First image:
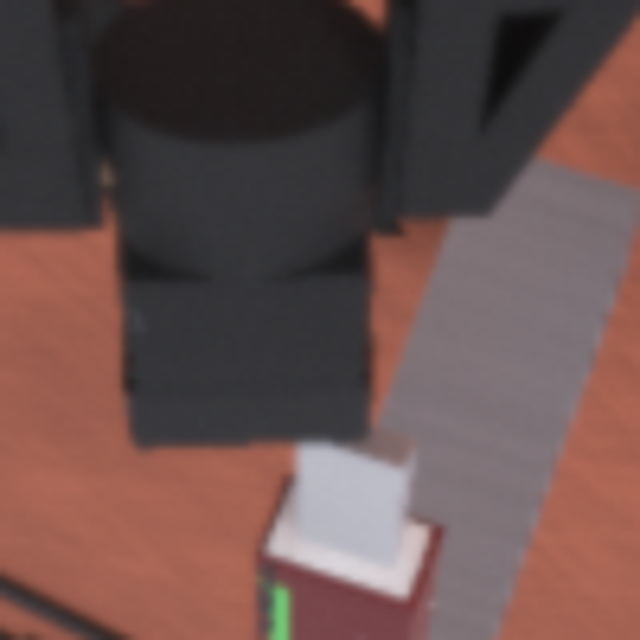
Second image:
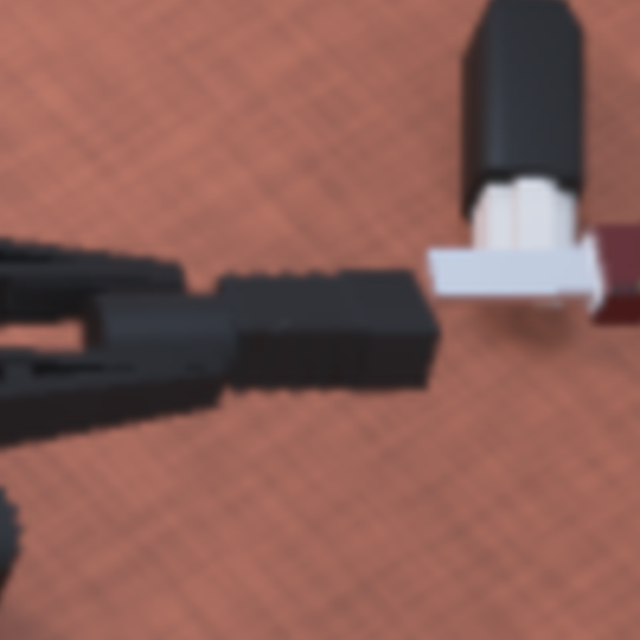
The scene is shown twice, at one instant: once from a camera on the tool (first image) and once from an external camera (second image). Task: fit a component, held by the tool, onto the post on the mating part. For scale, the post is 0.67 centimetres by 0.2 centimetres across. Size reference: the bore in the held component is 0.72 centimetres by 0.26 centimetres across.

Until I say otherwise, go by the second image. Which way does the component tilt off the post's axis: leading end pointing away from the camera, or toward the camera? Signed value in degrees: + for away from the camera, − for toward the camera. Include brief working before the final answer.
If it were straight, the component would be seen about 71° from end-on
It's seen about 71° from end-on
Its back end leans 71 - 71 = 0°
Answer: 0

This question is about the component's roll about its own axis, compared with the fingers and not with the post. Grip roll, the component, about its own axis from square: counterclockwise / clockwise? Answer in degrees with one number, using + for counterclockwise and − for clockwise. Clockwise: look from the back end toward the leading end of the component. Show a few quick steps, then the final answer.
Across its leading end, its midline runs from (412, 361) to (428, 297)
Square in the fingers, that would run from (412, 361) to (428, 297)
So it's rolled about 0°
Answer: 0

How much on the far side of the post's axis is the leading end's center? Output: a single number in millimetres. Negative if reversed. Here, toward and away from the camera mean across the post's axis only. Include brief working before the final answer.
The second image: leading end at (420, 329), post at (430, 277)
The first image: leading end at (247, 372), post at (356, 436)
Let g be the gap along the axis, d the offset away from the second image's camera, and s the offset downward in the second image
s ≈ 6.3 mm
In the second image it looks 1.0 mm out along the axis: 0.94 g + 0.33 d = 1.0
In the first image it looks -6.6 mm across the axis (right is positive): 0.77 d - 0.63 s = -6.6
Solving: g = 2.3 mm, d = -3.4 mm
Answer: -3.4

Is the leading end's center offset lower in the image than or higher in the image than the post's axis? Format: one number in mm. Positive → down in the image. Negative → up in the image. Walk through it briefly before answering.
Leading end at (420, 329), post at (430, 277)
Gap along the axis ≈ 2.3 mm
Pushed straight on, it lands at (438, 329)
Its miss has a component of 51.8 px down in the image
Scale that way ≈ 8.17 px/mm
Offset = 51.8 / 8.17 = 6.3 mm
Answer: 6.3

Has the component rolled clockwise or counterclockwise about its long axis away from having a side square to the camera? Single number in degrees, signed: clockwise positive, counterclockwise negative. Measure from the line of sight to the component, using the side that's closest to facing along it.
34

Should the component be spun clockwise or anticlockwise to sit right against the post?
clockwise

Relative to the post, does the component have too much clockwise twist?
No.

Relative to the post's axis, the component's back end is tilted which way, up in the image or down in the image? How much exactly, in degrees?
0°
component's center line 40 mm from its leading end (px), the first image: (238, 69)
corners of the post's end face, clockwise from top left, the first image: (308, 403), (415, 439), (404, 469), (297, 434)
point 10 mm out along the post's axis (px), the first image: (360, 377)
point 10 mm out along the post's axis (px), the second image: (351, 279)
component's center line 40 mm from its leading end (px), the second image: (102, 335)
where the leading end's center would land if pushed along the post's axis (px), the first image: (248, 385)
